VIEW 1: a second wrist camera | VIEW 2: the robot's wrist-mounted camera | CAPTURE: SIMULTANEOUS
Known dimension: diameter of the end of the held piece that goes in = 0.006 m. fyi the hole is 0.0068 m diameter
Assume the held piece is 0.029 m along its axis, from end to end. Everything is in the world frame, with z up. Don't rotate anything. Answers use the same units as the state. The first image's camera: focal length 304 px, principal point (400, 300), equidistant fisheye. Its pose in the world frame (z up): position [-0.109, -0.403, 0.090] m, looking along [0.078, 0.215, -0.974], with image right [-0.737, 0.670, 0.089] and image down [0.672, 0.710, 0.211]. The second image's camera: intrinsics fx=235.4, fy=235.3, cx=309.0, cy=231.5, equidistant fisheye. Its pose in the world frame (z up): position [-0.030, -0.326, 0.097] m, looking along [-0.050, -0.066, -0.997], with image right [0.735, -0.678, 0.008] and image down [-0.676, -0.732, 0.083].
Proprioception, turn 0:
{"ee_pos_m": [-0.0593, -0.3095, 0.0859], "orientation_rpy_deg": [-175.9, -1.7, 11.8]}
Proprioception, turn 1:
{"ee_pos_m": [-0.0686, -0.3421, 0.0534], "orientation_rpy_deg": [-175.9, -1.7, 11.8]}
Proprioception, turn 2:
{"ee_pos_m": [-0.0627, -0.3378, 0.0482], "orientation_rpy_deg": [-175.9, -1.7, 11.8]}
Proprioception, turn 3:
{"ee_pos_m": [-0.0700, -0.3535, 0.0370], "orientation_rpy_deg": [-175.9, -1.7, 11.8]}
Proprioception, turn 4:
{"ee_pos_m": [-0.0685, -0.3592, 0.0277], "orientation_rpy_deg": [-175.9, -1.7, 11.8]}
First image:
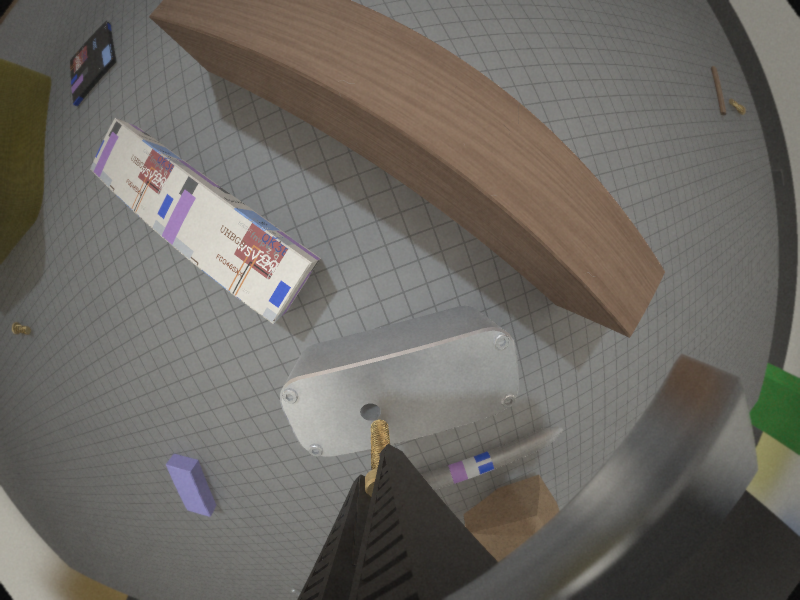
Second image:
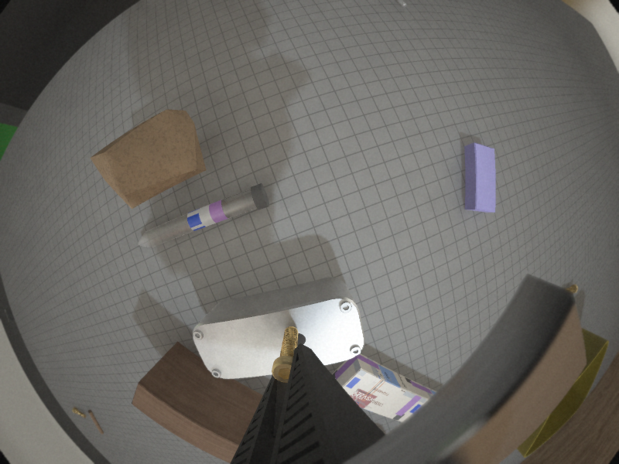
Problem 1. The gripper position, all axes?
[-0.0685, -0.3592, 0.0277]
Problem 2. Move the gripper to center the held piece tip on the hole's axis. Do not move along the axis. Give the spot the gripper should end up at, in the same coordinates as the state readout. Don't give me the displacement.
[-0.0697, -0.3646, 0.0277]
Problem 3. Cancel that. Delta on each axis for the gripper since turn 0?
[-0.0092, -0.0497, -0.0582]
